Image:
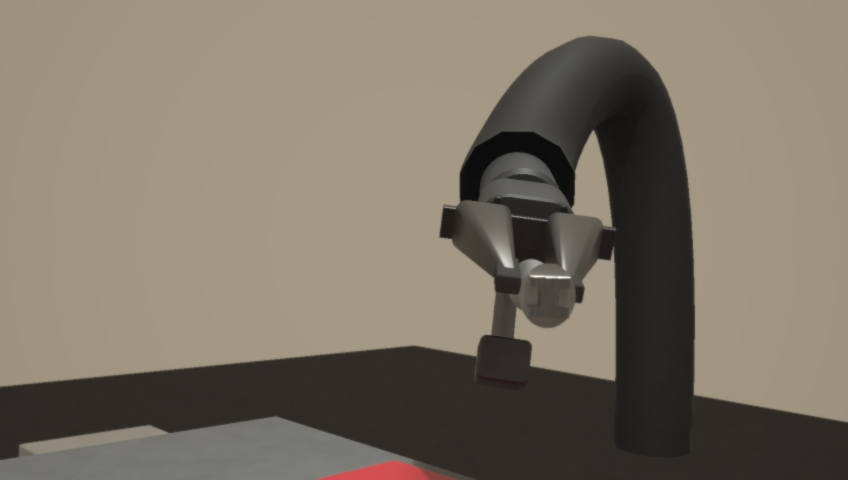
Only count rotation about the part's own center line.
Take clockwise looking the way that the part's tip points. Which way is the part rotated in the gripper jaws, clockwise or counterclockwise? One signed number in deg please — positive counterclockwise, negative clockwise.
-5
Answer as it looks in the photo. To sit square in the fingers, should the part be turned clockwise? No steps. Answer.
yes
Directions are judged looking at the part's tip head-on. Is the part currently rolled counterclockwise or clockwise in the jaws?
counterclockwise
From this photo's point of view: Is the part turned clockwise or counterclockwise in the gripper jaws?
counterclockwise
